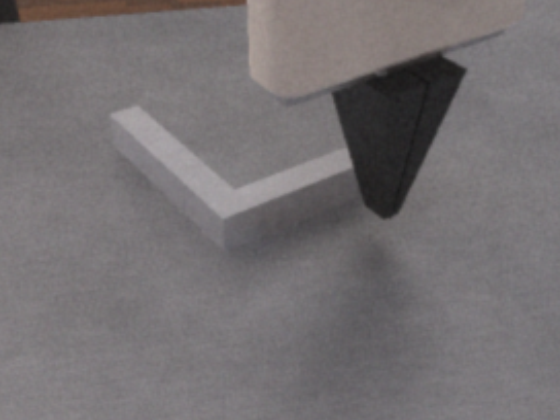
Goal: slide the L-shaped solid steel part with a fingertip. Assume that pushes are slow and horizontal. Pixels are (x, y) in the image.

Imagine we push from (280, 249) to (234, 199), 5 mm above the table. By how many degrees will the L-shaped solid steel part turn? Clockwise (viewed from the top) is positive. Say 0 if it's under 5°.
0
